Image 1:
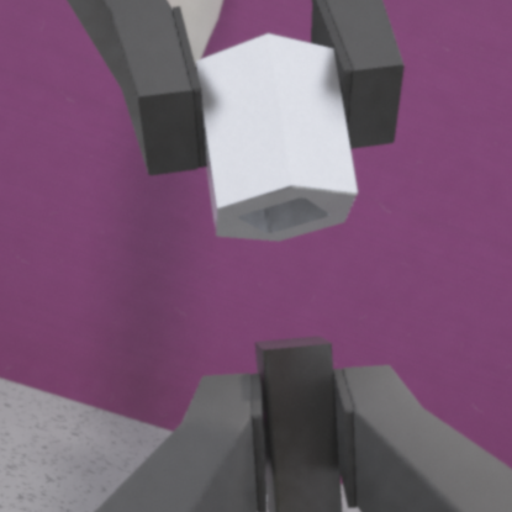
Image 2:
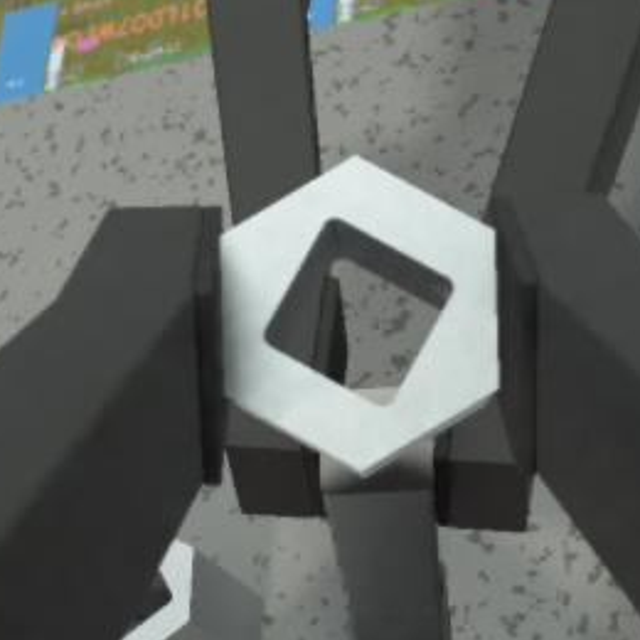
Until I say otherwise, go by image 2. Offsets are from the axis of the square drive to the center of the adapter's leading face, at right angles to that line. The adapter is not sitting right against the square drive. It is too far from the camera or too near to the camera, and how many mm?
Too far from the camera, by 1.8 mm.

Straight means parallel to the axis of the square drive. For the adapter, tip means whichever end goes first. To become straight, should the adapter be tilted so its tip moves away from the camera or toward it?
It should be tilted so its tip moves toward the camera.

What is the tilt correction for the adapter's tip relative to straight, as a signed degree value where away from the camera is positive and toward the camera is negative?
-20°

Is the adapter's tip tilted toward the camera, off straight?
No.

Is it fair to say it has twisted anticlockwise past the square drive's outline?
No

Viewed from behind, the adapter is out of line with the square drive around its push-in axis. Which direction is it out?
Clockwise
